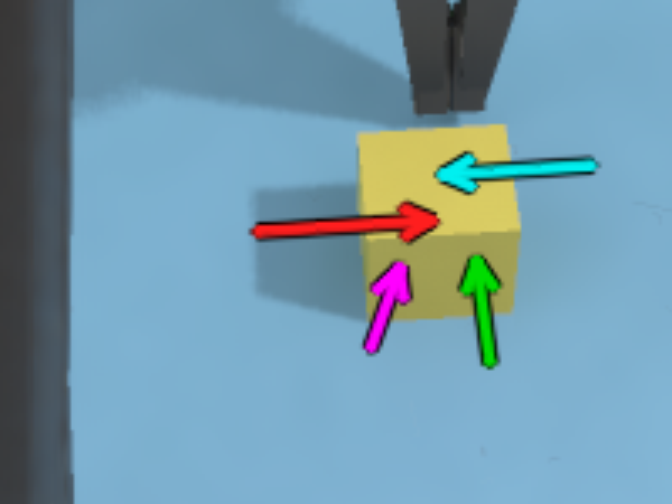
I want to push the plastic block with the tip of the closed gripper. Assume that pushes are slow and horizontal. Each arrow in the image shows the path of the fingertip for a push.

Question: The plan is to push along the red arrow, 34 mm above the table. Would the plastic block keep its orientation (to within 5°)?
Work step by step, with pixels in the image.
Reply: The push goes from [258, 231] to [431, 220].
In the image, it goes mostly right.
The center of mass is at [436, 224]. Projected to the push's height, it's at [437, 191].
The push's line passes below the center of mass.
Pushing right, below the center of mass, turns it counterclockwise.
Answer: No
